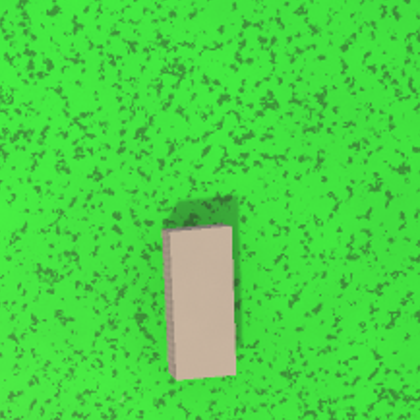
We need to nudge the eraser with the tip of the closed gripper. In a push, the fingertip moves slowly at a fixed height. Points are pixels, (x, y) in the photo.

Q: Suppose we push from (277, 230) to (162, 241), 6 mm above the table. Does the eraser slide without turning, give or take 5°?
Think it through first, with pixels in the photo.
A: In the photo, it goes mostly left.
The center of mass is at (198, 301).
The push's line passes above the center of mass.
Pushing left, above the center of mass, turns it counterclockwise.
Answer: No
